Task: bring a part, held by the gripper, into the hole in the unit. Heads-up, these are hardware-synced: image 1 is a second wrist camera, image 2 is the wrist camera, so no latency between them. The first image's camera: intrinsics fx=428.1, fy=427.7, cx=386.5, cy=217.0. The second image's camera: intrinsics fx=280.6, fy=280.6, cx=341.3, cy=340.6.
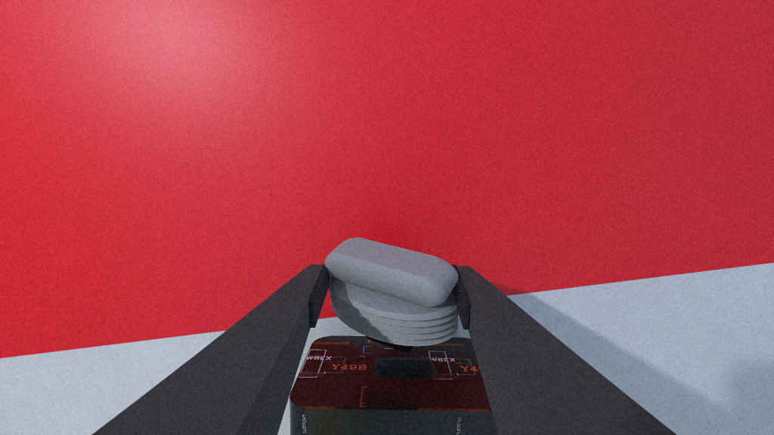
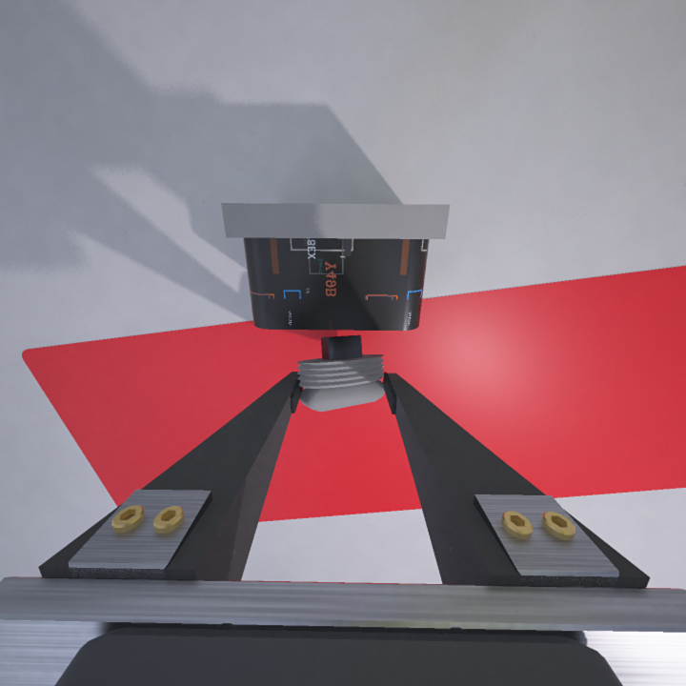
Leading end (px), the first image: (393, 335)
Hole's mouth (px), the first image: (404, 367)
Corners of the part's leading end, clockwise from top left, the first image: (380, 318), (422, 332), (408, 353), (364, 337)
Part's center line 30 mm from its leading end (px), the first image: (389, 273)
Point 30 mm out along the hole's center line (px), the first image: (405, 294)
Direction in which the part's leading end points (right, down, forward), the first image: [0.06, 0.87, 0.48]
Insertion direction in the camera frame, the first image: [-0.01, 0.99, 0.13]
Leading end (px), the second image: (341, 336)
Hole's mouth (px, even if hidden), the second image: (332, 310)
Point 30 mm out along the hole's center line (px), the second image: (333, 360)
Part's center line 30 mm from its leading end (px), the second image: (344, 390)
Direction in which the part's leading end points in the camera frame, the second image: [-0.06, -1.00, -0.02]
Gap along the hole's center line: 14.1 mm
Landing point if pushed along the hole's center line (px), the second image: (341, 311)
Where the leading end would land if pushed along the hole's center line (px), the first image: (393, 369)
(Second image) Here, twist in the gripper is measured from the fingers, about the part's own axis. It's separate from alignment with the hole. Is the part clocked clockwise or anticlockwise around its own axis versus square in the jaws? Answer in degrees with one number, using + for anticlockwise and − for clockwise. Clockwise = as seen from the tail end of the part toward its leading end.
-28.4
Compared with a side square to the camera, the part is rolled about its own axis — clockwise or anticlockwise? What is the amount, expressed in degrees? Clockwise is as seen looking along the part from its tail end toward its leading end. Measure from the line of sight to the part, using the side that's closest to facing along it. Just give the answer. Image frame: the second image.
Clockwise, 27.7°
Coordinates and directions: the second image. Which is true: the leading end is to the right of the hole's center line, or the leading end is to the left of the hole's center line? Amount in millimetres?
Right, 4.4 mm
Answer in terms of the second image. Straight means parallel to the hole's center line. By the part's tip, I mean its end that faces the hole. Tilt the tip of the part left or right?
Right
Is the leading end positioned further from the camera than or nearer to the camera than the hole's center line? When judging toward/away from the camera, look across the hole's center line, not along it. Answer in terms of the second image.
Nearer
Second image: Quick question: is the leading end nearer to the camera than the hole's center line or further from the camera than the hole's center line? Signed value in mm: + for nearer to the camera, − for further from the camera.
1.8
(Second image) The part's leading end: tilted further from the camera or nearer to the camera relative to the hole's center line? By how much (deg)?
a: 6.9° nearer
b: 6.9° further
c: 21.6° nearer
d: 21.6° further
d
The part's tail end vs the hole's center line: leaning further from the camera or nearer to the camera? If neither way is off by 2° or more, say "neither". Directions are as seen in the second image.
Nearer
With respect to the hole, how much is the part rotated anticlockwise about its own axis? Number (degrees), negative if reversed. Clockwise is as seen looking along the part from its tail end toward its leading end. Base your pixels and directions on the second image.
-29.1
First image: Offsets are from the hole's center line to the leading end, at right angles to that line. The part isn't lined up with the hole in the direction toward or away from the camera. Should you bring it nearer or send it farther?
Farther
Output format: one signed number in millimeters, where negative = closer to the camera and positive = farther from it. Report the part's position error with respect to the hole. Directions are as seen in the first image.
-1.8
